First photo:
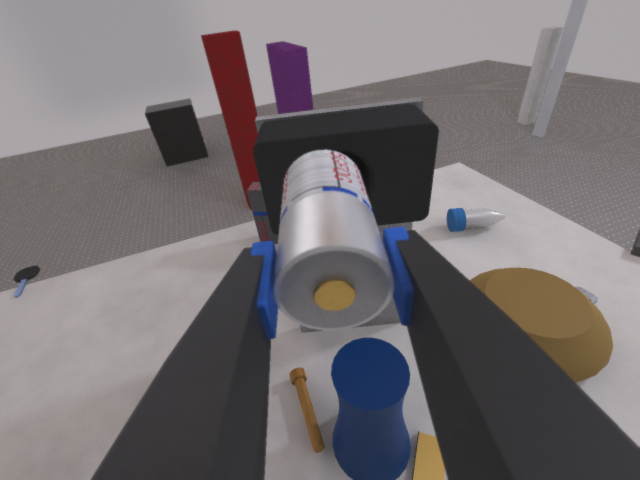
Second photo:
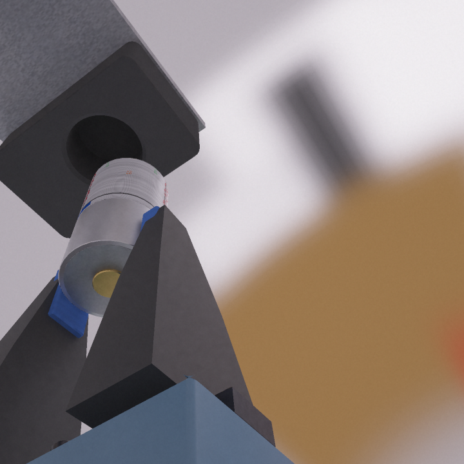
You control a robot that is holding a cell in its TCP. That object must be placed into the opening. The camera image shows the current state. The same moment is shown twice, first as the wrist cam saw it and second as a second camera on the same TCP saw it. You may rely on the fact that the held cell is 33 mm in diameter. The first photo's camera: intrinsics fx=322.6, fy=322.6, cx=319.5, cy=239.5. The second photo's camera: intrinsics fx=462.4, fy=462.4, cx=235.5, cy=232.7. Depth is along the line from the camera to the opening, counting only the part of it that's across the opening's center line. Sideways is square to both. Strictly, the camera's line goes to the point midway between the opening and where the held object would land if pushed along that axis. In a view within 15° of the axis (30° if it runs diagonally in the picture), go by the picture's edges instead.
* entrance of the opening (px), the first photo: (336, 185)
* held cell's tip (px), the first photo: (323, 187)
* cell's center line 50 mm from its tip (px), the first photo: (331, 266)
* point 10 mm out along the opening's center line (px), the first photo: (338, 194)
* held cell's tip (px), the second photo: (130, 192)
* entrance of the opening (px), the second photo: (104, 152)
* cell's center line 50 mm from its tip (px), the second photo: (115, 261)
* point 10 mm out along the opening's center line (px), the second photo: (101, 161)
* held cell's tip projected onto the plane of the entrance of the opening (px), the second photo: (135, 166)
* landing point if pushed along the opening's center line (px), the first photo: (320, 161)

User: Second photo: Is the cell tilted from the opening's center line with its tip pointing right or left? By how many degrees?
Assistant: 0.0°

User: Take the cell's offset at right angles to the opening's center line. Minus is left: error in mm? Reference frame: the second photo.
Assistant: 15.4 mm

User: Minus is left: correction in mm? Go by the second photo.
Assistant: -15.4 mm

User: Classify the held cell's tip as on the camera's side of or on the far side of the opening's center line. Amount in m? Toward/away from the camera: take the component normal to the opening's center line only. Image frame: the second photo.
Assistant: far side, 0.0019 m

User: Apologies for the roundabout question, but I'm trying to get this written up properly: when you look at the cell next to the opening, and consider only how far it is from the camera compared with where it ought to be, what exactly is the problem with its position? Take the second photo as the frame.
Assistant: It's too far from the camera
